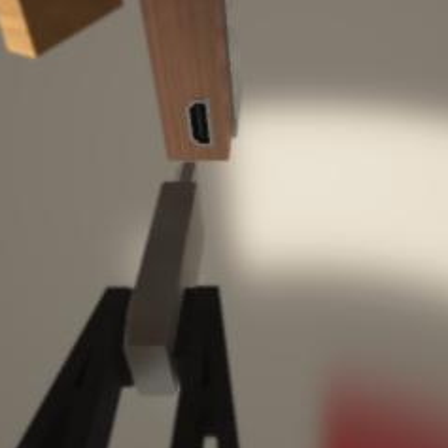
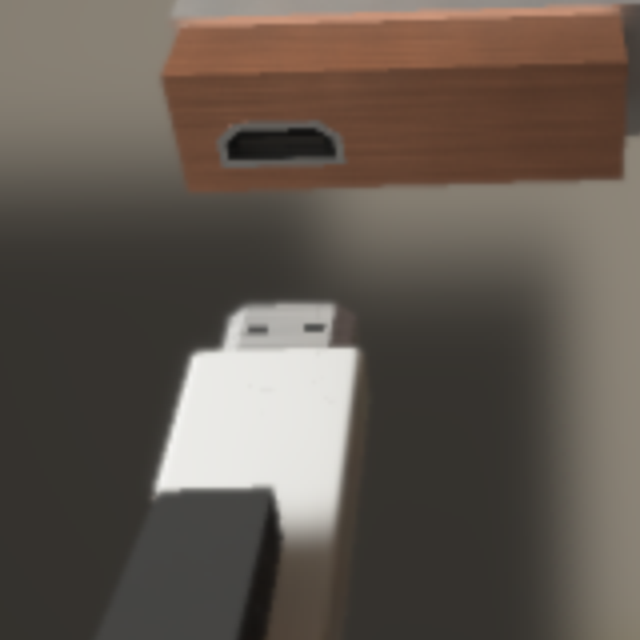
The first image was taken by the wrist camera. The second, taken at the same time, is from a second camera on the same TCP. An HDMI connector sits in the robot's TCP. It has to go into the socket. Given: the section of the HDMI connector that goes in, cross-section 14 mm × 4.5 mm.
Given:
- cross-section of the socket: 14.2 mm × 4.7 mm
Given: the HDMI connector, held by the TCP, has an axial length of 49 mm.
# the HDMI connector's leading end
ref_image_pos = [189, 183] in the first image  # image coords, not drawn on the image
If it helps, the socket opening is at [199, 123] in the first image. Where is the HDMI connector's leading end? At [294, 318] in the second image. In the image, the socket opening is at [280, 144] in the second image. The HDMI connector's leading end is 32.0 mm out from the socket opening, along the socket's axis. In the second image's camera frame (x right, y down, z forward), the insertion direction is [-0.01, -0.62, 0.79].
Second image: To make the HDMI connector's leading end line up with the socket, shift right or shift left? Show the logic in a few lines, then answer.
Leading end at [294, 318], socket at [280, 144]
Gap along the axis ≈ 32.0 mm
Pushed straight in, it lands at [325, 156]
Its miss has a component of 46.7 px right
Scale that way ≈ 7.72 px/mm
Offset = 46.7 / 7.72 = 6.0 mm
Answer: left

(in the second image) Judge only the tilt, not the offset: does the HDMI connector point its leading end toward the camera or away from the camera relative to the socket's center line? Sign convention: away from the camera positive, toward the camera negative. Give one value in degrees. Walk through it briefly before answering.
If it were straight, the HDMI connector would be seen about 43° from end-on
It's seen about 43° from end-on
Its tail end leans 43 - 43 = 0°
Answer: 0

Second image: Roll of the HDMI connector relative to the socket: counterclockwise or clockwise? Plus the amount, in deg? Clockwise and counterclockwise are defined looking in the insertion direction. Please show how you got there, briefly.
Across its leading end, its midline runs from [231, 320] to [356, 316]
Matched to the socket, that would run from [231, 320] to [356, 316]
So it's rolled about 0°
Answer: 0°

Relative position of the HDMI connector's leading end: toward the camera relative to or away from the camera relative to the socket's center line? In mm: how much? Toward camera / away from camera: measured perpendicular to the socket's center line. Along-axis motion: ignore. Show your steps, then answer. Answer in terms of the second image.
The second image: leading end at [294, 318], socket at [280, 144]
The first image: leading end at [189, 183], socket at [199, 123]
Let g be the gap along the axis, d the offset away from the second image's camera, and s the offset to the right in the second image
s ≈ 6.1 mm
In the second image it looks 18.5 mm out along the axis: 0.57 g + 0.82 d - 0.03 s = 18.5
In the first image it looks 0.6 mm across the axis (right is positive): 1.0 d + 0.04 s = 0.6
Solving: g = 32.3 mm, d = 0.4 mm
Answer: away, 0.4 mm

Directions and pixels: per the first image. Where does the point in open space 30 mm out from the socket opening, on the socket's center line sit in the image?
[184, 195]

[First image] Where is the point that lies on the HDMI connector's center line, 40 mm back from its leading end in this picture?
[160, 328]

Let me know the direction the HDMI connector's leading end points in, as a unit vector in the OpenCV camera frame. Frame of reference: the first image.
[-0.01, -0.62, 0.79]

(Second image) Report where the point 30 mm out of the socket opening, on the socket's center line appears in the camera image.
[243, 293]

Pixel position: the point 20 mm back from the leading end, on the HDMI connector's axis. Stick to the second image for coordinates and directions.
[268, 452]

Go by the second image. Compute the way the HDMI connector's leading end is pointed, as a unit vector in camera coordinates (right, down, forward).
[-0.01, -0.62, 0.79]

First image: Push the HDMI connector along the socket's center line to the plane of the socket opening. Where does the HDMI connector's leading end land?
[205, 107]
